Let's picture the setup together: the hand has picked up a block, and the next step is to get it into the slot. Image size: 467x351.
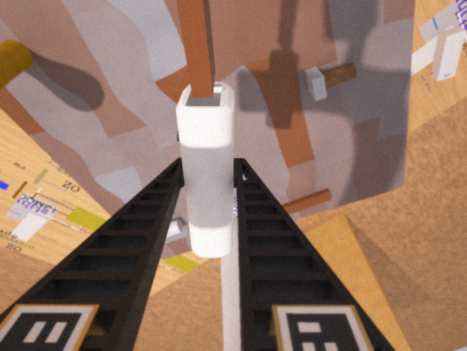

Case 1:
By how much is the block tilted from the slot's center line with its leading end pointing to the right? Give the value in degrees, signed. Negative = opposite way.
4
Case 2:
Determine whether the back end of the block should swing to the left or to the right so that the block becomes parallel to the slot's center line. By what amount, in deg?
Right, 4°
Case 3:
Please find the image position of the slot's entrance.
(205, 94)
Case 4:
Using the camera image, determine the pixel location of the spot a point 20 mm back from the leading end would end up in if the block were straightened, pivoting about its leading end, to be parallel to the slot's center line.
(201, 21)
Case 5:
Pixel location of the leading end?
(204, 83)
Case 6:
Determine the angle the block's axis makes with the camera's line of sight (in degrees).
60°
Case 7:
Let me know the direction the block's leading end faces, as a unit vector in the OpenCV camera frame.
[0.04, 0.66, 0.75]
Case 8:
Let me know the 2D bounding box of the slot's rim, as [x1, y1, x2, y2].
[185, 84, 222, 106]
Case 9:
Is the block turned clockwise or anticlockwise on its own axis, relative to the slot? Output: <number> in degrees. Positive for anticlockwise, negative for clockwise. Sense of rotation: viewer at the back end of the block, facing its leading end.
0
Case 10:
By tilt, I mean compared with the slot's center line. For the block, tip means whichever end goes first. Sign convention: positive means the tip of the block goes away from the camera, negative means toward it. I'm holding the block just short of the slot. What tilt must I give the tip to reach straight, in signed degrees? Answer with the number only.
-12
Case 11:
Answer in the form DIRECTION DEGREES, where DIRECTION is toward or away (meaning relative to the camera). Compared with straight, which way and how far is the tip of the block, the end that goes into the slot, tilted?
away 12
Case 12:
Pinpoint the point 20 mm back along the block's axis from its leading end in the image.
(197, 25)
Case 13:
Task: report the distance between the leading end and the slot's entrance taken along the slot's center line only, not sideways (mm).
3.6 mm
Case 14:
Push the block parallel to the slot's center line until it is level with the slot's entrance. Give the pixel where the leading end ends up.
(205, 92)
